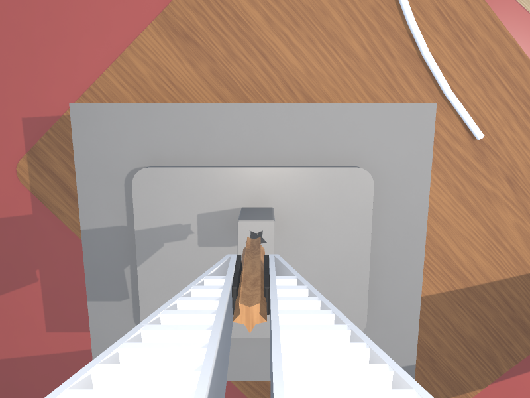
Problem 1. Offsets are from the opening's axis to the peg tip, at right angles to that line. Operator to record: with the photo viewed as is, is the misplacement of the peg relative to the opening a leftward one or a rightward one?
Leftward

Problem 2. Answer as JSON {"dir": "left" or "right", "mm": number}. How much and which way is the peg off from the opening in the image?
{"dir": "left", "mm": 0.7}

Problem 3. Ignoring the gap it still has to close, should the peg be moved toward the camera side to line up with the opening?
No
